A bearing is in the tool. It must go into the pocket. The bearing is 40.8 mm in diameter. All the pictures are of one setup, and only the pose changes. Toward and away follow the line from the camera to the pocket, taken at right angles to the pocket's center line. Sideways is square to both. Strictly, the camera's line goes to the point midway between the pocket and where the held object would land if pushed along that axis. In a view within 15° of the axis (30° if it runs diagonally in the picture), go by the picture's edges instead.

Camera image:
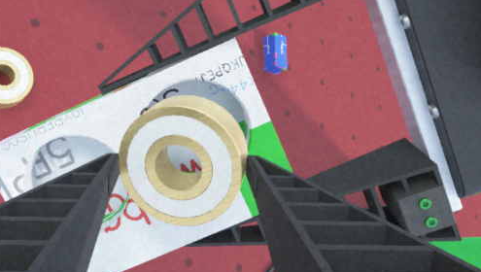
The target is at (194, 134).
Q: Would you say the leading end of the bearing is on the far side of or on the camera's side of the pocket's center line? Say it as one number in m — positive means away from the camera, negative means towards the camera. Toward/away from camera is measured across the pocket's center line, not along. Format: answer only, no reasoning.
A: 0.0018
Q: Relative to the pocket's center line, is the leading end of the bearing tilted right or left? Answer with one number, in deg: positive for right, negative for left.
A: 14
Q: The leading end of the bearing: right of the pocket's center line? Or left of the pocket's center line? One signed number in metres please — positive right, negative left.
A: -0.0024
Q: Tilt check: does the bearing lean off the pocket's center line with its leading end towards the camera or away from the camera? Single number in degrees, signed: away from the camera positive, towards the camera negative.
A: -1
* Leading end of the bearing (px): (188, 152)

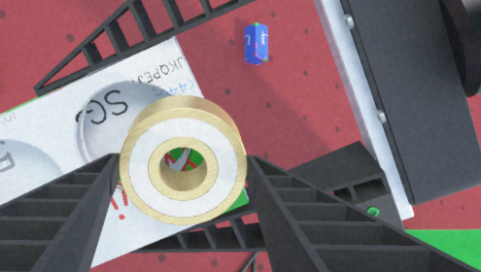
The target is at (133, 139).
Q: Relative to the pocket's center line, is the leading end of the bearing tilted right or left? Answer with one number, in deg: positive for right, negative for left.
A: 0
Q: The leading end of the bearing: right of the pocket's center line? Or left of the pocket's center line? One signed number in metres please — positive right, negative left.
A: 0.0180
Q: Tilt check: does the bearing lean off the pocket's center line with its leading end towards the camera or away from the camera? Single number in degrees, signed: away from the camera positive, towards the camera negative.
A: -2
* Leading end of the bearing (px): (183, 151)

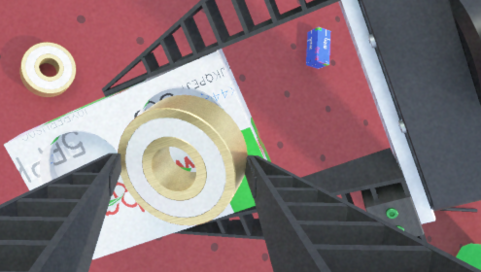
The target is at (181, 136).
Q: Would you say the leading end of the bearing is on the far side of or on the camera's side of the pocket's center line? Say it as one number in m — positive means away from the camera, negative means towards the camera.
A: -0.0094
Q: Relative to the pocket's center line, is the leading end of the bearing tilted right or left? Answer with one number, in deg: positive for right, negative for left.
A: 10
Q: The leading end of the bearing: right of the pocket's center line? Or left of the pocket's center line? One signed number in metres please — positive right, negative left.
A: 0.0054
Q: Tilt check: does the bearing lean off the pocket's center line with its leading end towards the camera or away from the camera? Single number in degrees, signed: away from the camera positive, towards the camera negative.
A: -8
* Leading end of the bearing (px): (189, 151)

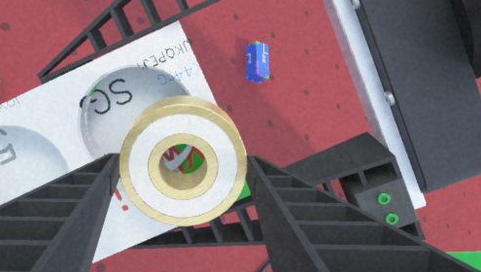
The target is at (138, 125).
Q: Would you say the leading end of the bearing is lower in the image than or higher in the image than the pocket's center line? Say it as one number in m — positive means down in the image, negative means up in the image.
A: 0.0087
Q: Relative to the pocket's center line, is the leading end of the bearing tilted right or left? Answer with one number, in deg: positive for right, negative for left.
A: 0
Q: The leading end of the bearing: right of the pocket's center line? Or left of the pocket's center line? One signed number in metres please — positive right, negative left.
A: 0.0160
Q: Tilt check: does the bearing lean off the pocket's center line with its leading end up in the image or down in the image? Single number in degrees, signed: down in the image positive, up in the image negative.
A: -1
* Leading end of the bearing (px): (183, 153)

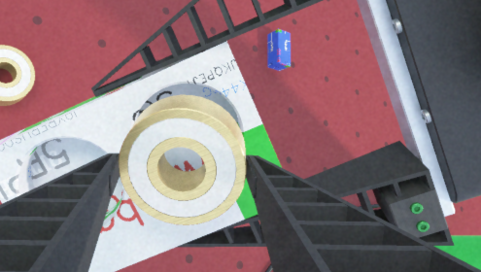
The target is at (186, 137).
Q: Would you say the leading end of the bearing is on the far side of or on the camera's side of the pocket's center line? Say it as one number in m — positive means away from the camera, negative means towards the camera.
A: 0.0000
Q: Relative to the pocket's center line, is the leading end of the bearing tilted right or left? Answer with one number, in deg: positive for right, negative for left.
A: 4
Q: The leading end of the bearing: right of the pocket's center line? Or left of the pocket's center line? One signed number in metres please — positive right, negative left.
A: 0.0000
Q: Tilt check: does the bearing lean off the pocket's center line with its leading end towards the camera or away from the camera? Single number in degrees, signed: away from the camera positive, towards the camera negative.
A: -4
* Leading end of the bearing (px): (186, 151)

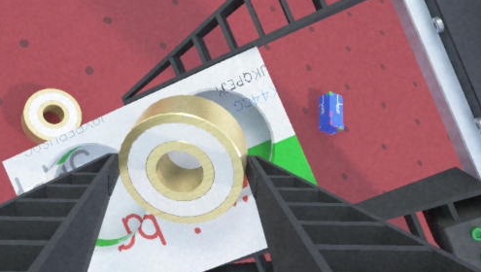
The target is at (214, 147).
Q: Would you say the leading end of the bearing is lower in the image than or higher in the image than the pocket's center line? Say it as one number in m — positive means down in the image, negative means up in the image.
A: -0.0003
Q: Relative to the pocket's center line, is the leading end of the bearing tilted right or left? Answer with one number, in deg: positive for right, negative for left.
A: 2
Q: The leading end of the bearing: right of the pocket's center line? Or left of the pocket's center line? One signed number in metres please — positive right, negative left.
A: -0.0083
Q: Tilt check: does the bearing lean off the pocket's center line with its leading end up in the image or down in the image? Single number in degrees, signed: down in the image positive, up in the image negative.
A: -21
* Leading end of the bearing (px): (188, 149)

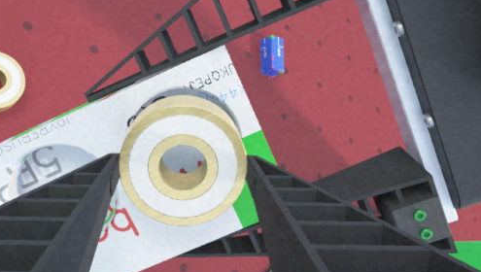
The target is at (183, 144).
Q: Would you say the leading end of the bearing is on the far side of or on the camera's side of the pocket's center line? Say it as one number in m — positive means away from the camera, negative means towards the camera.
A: 0.0000
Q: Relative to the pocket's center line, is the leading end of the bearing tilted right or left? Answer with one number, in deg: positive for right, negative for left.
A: 0
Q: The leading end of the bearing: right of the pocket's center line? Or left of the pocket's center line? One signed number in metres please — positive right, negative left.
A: 0.0000
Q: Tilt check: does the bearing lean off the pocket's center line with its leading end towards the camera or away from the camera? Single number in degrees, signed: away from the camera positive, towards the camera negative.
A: 0
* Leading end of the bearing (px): (183, 152)

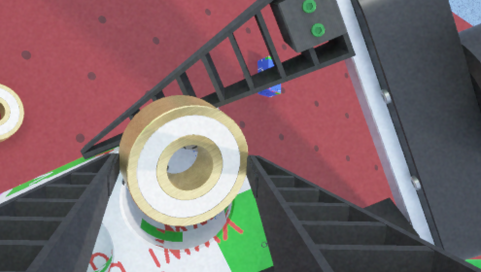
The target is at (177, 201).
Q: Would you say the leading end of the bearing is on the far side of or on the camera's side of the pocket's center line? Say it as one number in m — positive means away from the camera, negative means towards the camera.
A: -0.0223
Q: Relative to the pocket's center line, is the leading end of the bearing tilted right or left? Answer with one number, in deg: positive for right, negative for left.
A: -18
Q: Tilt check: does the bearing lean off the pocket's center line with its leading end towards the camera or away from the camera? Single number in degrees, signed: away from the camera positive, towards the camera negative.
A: 0
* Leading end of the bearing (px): (176, 152)
